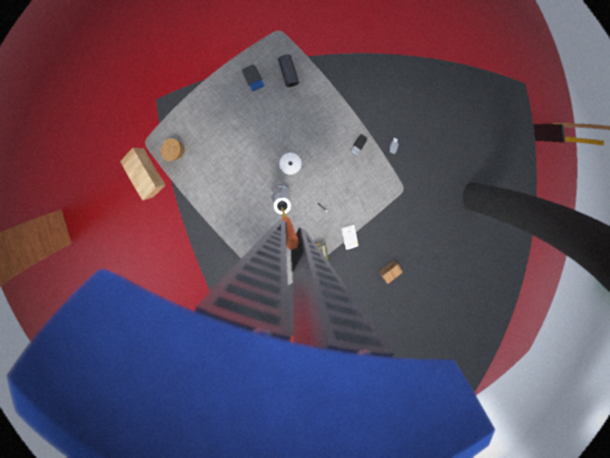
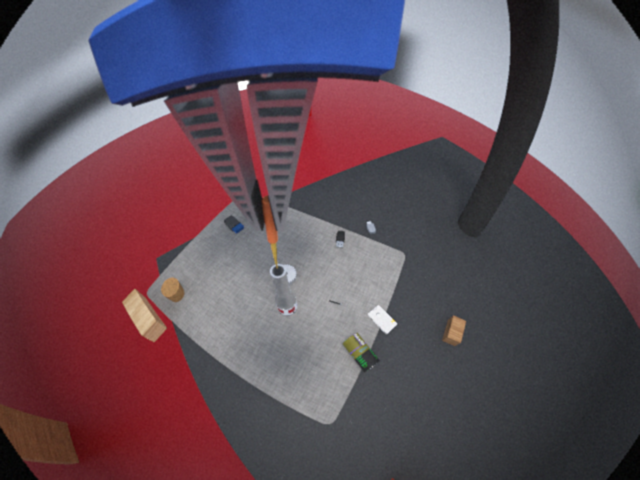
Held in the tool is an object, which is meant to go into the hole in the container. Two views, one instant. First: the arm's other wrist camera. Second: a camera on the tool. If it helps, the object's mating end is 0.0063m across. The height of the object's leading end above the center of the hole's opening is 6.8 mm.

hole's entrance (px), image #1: [282, 206]
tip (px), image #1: [282, 207]
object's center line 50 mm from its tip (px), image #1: [285, 221]
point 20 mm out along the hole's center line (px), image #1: [282, 209]
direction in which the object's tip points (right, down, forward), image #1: [-0.17, -0.33, 0.93]
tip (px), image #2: [276, 267]
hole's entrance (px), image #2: [277, 270]
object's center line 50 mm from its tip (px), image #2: [273, 240]
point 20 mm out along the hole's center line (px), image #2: [275, 260]
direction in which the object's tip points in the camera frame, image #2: [-0.09, 0.61, 0.79]
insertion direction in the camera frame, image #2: [-0.03, 0.64, 0.77]
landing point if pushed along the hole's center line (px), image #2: [277, 271]
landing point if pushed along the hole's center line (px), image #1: [282, 206]
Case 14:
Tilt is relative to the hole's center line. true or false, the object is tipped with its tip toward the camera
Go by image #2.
false
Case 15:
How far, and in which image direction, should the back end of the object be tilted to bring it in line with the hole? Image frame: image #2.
3° to the left
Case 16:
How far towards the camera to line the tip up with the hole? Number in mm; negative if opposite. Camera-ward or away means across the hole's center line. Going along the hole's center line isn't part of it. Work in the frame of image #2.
-0.5
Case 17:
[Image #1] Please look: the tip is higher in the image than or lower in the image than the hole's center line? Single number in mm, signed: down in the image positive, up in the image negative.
0.4
